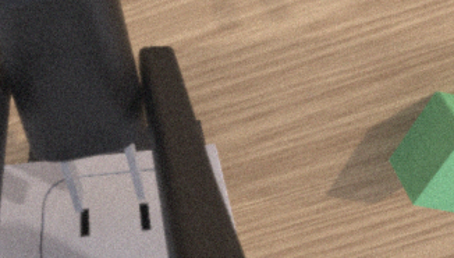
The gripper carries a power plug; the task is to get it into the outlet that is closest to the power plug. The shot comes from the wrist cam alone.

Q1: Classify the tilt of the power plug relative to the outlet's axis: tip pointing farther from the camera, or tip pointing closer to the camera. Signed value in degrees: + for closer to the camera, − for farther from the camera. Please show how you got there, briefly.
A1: If it were straight, the power plug would be seen about 40° from end-on
It's seen about 46° from end-on
Its back end leans 46 - 40 = 6° farther from the camera, so its tip points closer to the camera
=> 6
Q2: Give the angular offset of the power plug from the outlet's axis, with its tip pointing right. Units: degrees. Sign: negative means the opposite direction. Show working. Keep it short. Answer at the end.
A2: Tip at (110, 195)
30 mm back along its center line: (75, 76)
If it were straight, that would be at (93, 83)
The difference has a component of 17.0 px left
At about 5.44 px/mm, that's 17.0 / 5.44 = 3.1 mm
Its back end leans asin(3.1 / 30) = 6° that way, so its tip points right
=> 6
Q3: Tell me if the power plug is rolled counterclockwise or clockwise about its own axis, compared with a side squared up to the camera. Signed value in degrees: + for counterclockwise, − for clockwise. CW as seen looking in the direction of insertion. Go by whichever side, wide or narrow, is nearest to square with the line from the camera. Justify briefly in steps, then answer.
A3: Across its tip, its midline runs from (76, 202) to (144, 188)
Square to the camera, that would run from (76, 206) to (143, 184)
So it's rolled about 9° clockwise
=> -9
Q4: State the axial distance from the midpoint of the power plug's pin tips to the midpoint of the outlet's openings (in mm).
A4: 7.4
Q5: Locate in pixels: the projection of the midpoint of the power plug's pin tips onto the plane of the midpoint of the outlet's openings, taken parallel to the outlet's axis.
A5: (113, 219)
